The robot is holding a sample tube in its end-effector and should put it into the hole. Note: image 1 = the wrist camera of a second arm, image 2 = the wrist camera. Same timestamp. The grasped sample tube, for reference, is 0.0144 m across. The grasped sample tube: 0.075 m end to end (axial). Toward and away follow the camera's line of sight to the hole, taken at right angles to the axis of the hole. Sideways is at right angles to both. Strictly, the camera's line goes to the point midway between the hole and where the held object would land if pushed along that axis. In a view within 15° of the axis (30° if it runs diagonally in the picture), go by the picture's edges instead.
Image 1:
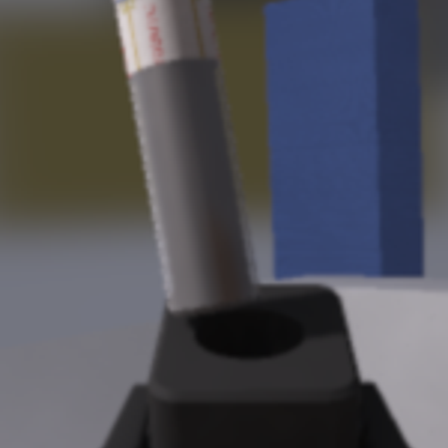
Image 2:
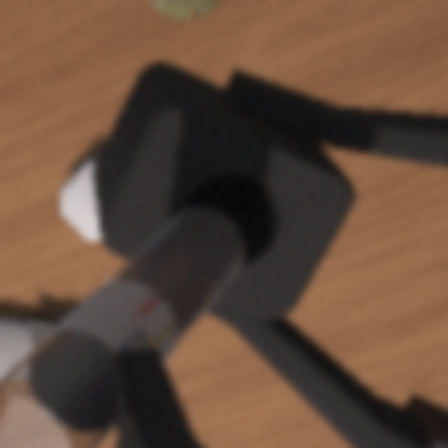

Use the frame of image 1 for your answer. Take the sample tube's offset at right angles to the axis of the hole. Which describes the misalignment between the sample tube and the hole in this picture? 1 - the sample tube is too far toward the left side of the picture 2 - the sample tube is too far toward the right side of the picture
1
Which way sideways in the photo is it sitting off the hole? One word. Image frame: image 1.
left
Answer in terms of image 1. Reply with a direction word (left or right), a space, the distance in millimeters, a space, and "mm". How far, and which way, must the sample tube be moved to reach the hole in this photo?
right 5 mm
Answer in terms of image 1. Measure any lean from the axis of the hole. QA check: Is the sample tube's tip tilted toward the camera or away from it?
The tip is tilted 22° toward the camera.
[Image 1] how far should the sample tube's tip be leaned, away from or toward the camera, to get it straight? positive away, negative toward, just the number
+22°
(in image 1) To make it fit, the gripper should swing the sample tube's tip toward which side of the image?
Left
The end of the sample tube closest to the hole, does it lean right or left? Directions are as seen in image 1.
It leans right.
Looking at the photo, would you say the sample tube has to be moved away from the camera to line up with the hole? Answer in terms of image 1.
No
